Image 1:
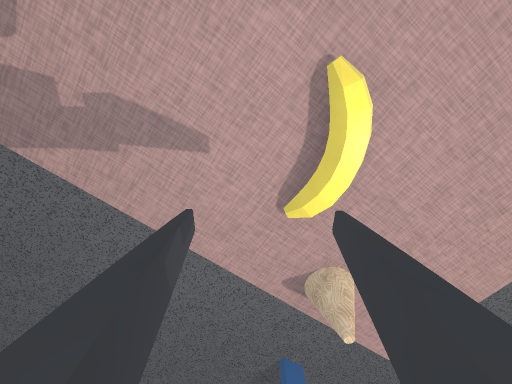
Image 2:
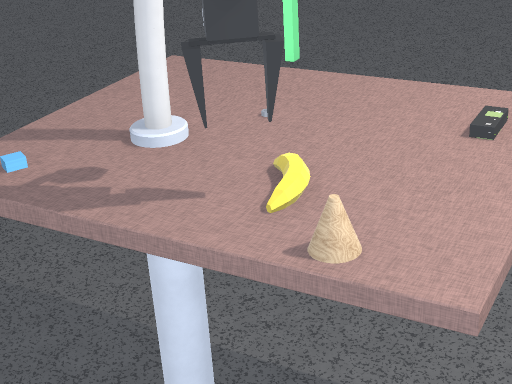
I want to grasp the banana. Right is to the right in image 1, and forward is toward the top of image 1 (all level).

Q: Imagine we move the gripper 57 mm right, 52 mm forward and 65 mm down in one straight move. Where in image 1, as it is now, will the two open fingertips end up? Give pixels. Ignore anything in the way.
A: (288, 109) and (394, 111)

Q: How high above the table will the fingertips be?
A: 37 mm

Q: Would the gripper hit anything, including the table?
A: No

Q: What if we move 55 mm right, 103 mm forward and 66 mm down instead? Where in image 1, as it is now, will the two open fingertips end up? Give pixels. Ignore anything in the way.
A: (289, 25) and (409, 26)

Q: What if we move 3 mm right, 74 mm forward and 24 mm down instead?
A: (196, 70) and (344, 72)

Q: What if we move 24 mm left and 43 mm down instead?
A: (175, 189) and (281, 190)

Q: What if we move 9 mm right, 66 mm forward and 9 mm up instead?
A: (193, 83) and (387, 85)
